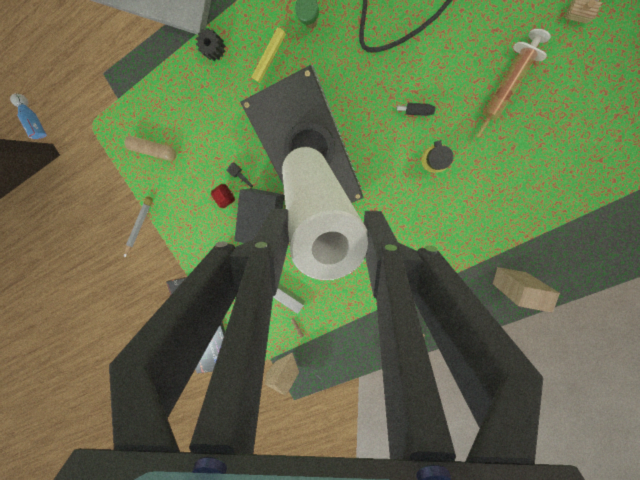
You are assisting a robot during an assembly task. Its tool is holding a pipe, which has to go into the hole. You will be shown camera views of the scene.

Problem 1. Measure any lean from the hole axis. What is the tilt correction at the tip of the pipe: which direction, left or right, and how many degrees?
Right, 9°
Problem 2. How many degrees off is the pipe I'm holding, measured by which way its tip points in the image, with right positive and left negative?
-9°
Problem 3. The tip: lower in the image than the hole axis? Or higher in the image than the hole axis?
Lower
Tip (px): (305, 170)
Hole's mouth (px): (309, 149)
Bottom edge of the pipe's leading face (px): (305, 191)
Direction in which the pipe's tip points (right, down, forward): [-0.14, -0.48, 0.86]
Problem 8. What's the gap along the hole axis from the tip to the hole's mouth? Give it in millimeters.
Unclear when looking along the axis: about 37 to 69 mm. A look from the side would settle it.
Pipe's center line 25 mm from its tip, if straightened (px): (302, 179)
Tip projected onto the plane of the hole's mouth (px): (309, 153)
